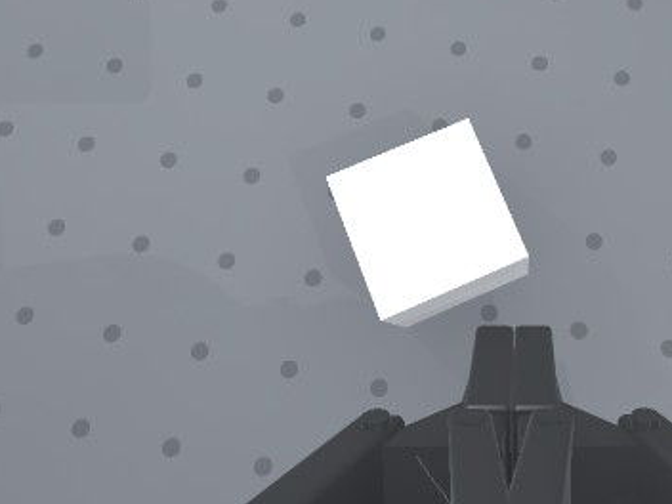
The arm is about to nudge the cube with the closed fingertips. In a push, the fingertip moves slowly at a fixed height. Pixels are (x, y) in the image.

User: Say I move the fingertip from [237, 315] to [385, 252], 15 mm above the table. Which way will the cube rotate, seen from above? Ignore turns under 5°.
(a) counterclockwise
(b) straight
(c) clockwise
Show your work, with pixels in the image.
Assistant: In the image, it goes mostly right.
The center of mass is at [435, 229].
The push's line passes through the center of mass.
Pushing right, through the center of mass, slides it with almost no turn.
Answer: b
